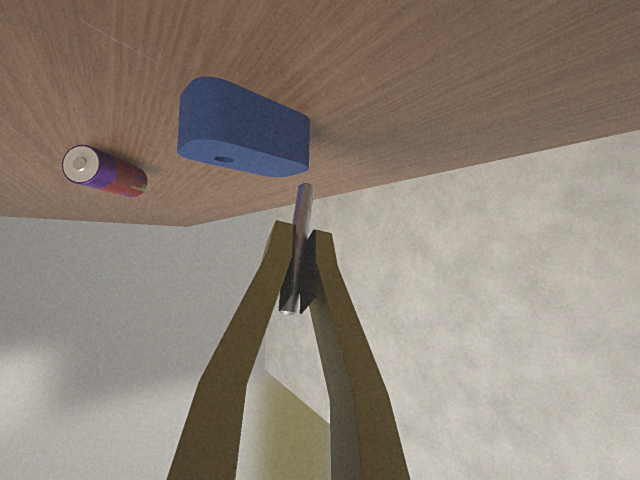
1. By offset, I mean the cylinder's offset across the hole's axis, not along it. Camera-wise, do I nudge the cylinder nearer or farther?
nearer
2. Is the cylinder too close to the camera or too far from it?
Too far
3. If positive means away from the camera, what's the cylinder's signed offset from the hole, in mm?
+8.3 mm
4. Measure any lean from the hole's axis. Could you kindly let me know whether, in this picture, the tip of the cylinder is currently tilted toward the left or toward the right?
The tip is tilted toward the right.
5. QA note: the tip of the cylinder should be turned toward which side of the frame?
Left
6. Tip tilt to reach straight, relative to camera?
14° toward the camera.
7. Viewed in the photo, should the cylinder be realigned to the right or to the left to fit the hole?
Left
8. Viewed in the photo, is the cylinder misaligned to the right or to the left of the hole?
Right
